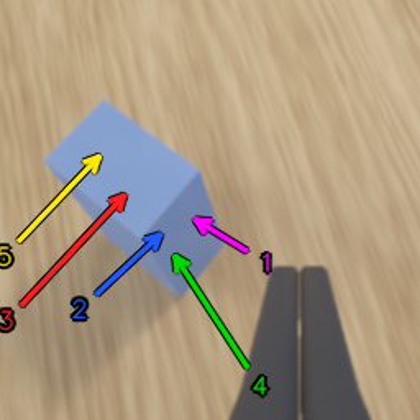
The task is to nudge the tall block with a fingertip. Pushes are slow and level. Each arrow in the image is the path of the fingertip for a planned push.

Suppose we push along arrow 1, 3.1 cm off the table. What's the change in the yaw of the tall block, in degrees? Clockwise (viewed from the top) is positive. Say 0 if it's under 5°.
-10
